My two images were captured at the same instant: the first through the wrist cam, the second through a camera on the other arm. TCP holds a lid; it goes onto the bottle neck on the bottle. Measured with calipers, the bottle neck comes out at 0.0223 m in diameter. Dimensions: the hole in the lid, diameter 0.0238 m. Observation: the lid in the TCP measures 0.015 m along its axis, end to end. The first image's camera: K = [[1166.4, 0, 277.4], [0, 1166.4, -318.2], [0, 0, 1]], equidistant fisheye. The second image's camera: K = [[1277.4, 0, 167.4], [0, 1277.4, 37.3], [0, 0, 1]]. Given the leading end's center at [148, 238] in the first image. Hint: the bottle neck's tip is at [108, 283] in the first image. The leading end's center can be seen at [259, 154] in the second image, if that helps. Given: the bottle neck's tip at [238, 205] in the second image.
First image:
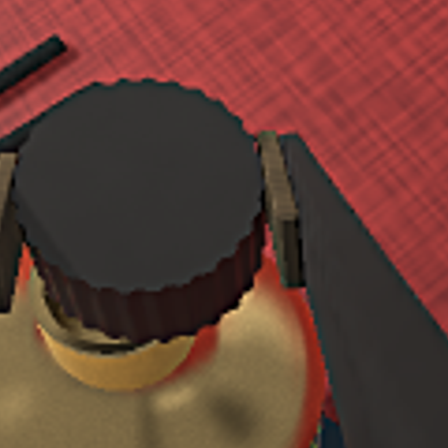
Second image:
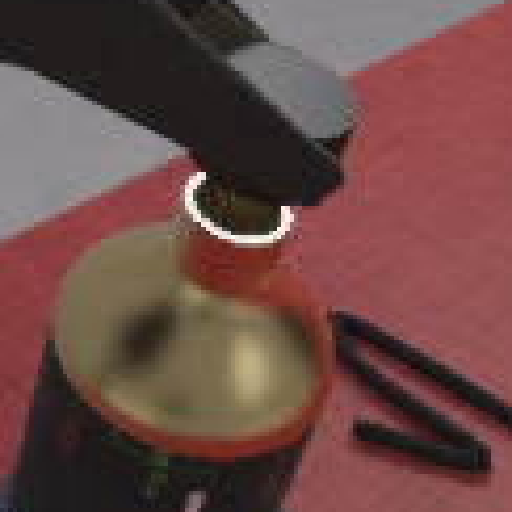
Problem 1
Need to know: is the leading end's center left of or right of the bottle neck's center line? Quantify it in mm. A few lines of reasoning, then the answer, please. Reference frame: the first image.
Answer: Leading end at [148, 238], bottle neck at [108, 283]
Gap along the axis ≈ 18.7 mm
Pushed straight on, it lands at [162, 299]
Its miss has a component of 47.4 px right
Scale that way ≈ 7.38 px/mm
Offset = 47.4 / 7.38 = 6.4 mm
Answer: Right, 6.4 mm
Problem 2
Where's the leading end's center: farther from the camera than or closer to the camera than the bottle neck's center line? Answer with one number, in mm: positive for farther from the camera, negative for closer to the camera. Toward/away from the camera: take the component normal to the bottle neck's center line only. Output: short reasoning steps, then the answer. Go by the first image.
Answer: The first image: leading end at [148, 238], bottle neck at [108, 283]
The second image: leading end at [259, 154], bottle neck at [238, 205]
Let g be the gap along the axis, d the offset away from the first image's camera, and s the offset to the right in the first image
s ≈ 6.4 mm
In the first image it looks 4.1 mm out along the axis: 0.43 g + 0.9 d - 0.04 s = 4.1
In the second image it looks 10.0 mm out along the axis: 0.79 g + 0.38 d - 0.49 s = 10.0
Solving: g = 18.6 mm, d = -4.0 mm
Answer: -4.0
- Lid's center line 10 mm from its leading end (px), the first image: [141, 200]
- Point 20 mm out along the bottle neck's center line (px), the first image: [89, 216]
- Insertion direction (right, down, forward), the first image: [0.01, 0.81, 0.59]
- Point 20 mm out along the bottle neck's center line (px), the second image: [264, 125]
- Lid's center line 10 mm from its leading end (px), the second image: [274, 111]
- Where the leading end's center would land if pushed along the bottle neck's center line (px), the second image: [233, 229]
